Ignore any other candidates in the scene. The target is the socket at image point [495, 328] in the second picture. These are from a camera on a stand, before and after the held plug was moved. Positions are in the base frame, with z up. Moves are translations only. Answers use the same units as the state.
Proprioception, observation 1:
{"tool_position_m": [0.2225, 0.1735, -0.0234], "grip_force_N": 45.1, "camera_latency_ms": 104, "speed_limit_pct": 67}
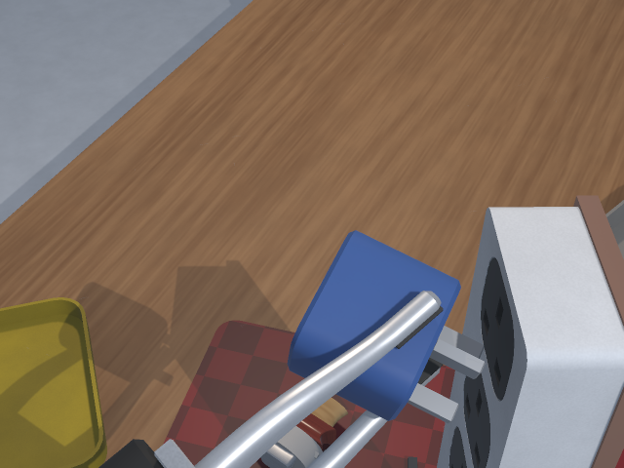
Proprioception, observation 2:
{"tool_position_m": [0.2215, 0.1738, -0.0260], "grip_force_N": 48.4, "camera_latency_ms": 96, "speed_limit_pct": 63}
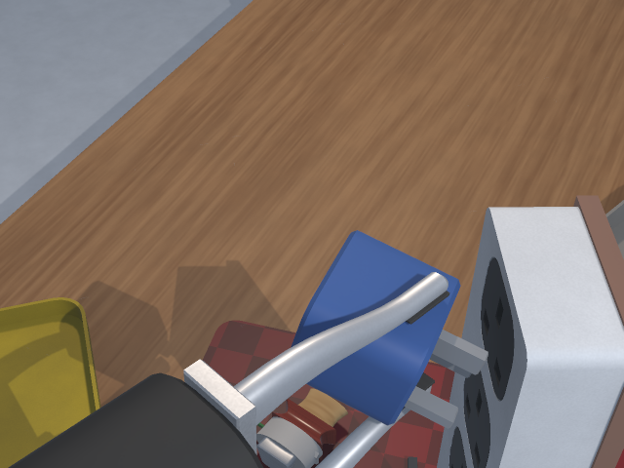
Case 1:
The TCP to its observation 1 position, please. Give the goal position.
[0.2225, 0.1735, -0.0234]
